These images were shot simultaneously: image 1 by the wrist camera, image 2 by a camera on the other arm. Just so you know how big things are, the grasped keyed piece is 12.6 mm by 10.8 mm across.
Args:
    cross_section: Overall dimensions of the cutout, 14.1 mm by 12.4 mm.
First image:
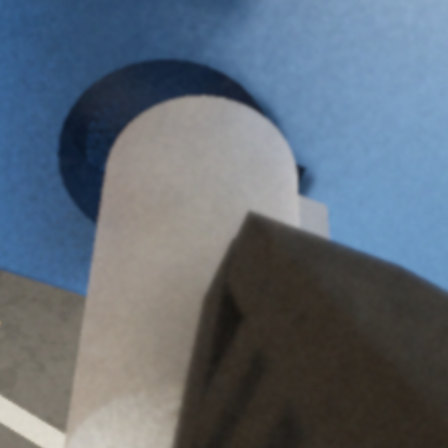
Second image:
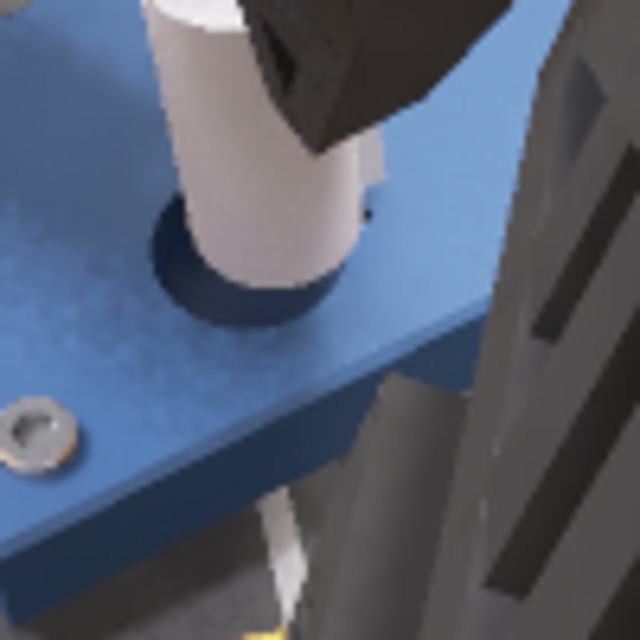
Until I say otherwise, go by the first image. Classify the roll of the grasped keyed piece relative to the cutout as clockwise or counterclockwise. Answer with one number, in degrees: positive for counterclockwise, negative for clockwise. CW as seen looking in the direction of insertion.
0

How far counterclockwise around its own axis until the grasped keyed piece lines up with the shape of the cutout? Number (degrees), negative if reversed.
0

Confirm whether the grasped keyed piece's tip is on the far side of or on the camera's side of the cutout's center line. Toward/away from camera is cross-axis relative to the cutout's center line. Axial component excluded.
far side

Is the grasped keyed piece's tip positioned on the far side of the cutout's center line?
yes

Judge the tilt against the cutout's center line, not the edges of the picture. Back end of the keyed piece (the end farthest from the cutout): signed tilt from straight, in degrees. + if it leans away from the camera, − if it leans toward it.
-2°

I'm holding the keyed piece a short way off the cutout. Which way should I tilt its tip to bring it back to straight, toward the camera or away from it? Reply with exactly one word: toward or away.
toward
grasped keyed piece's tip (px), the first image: x=200, y=182
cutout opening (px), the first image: x=165, y=155
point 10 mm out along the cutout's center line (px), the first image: x=168, y=253
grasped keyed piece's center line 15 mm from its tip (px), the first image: x=193, y=332
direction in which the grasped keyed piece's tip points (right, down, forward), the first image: [0.07, -0.56, 0.82]
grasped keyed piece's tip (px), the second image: x=276, y=214
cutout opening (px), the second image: x=248, y=246
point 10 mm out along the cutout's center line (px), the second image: x=244, y=153
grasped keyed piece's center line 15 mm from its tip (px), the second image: x=253, y=74
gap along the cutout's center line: 2 mm
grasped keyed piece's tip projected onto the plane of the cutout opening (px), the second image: x=277, y=231
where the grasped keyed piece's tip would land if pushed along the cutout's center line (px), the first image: x=199, y=165
